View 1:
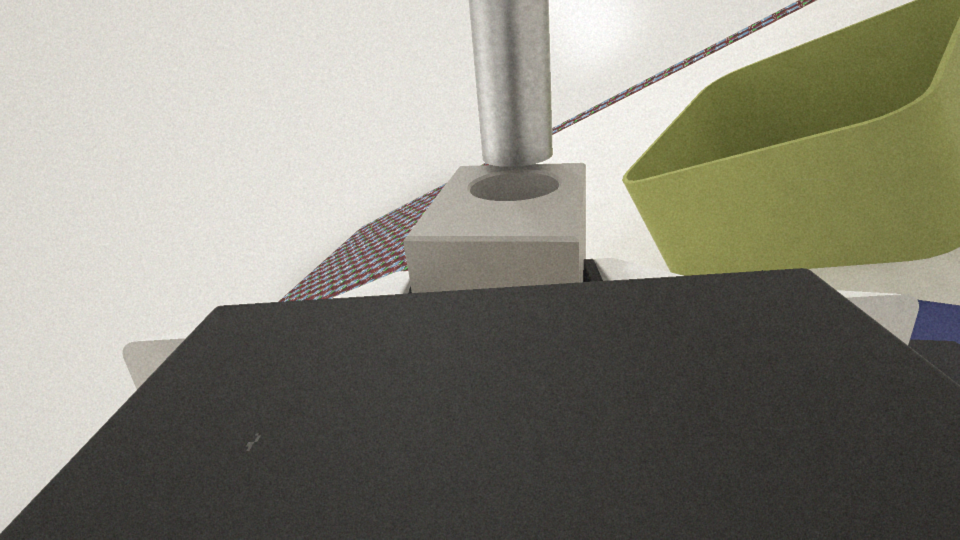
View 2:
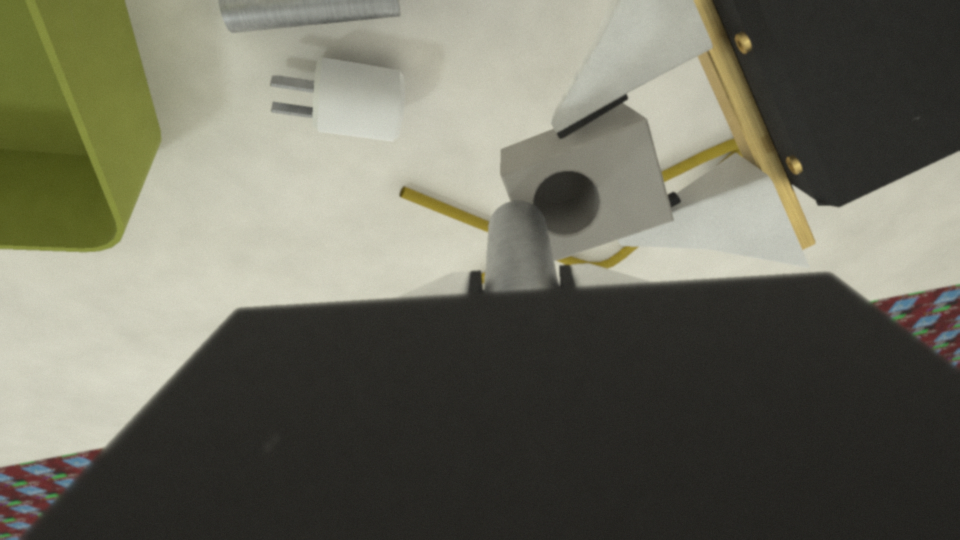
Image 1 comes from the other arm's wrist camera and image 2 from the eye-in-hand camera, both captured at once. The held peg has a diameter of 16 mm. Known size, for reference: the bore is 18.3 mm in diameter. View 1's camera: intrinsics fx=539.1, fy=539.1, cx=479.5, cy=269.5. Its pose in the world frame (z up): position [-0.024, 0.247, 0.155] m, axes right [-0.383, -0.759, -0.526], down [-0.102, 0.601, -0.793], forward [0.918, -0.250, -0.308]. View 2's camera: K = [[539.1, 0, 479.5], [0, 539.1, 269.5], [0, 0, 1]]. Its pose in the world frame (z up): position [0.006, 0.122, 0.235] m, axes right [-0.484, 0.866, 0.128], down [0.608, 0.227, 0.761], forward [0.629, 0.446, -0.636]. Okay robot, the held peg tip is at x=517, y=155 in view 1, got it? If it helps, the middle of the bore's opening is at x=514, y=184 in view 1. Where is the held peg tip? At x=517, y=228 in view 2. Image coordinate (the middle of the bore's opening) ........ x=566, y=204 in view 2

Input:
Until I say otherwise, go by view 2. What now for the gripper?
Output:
Move the held peg 14 mm right and 3 mm toward the camera. Then push it straight in.
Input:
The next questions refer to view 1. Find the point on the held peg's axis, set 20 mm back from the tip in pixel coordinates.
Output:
x=512, y=62
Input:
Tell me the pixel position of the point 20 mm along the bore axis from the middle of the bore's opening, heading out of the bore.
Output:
x=507, y=82
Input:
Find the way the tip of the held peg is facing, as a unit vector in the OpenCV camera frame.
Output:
[0.09, 0.88, 0.46]
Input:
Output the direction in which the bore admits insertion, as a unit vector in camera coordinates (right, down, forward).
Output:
[0.09, 0.88, 0.46]
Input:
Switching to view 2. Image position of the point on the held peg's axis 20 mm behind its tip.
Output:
x=519, y=256
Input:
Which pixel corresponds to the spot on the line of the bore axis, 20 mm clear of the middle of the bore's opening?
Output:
x=575, y=229
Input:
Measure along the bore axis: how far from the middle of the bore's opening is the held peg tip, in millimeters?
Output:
2 mm
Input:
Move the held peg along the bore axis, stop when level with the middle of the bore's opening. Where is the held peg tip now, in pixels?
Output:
x=517, y=226
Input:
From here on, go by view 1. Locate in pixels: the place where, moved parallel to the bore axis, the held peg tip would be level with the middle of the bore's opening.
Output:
x=517, y=162
